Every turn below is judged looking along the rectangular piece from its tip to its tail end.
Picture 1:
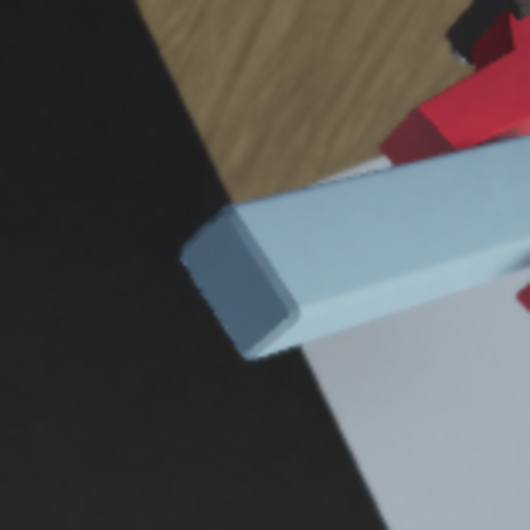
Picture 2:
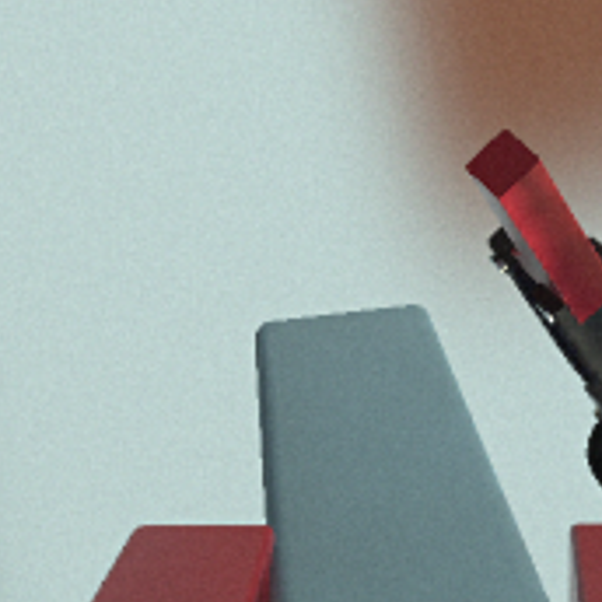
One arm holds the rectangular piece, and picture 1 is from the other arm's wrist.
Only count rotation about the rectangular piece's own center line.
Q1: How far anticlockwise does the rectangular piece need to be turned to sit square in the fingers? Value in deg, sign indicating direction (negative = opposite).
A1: 5
